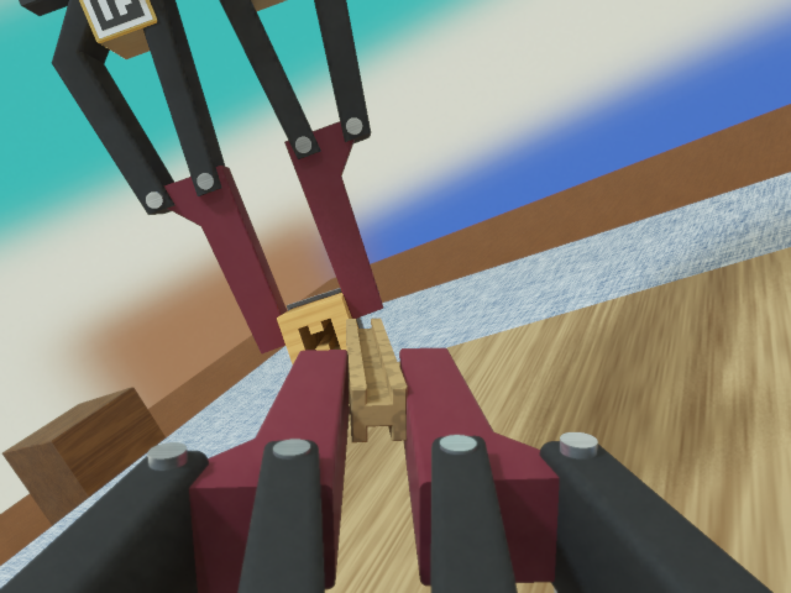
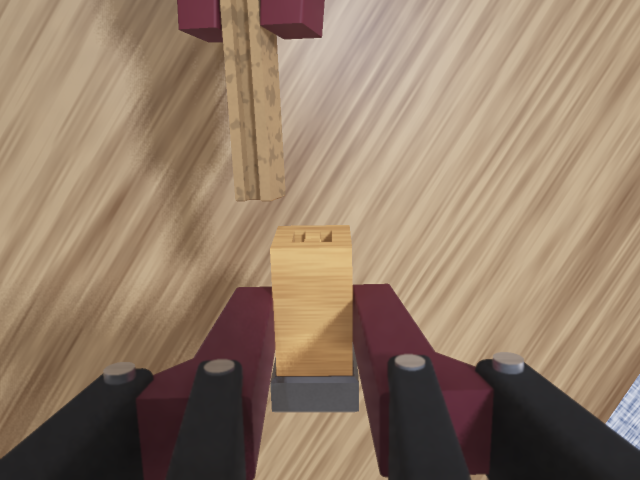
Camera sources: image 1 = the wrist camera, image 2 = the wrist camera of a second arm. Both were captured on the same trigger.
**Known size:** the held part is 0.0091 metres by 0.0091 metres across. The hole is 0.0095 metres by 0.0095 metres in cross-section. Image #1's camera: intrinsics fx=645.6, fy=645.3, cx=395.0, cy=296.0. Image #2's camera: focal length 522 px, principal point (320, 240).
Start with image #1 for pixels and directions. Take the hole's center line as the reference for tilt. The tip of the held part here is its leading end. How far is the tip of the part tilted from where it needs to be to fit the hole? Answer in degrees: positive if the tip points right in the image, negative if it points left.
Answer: -3°

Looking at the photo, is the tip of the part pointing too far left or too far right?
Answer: It's pointing too far left.

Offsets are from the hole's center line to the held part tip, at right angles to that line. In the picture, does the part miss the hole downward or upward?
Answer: It misses upward in the picture.

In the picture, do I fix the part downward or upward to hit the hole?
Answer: Fix it downward in the picture.

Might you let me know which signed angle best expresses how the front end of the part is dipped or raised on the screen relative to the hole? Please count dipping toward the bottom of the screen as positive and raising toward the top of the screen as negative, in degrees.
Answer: -5°

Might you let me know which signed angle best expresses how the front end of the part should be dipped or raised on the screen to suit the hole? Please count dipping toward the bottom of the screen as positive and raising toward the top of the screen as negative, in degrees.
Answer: +5°

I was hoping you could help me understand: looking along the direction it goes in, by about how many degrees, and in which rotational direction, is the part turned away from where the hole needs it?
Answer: 17° clockwise

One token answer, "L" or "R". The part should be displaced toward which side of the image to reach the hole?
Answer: L
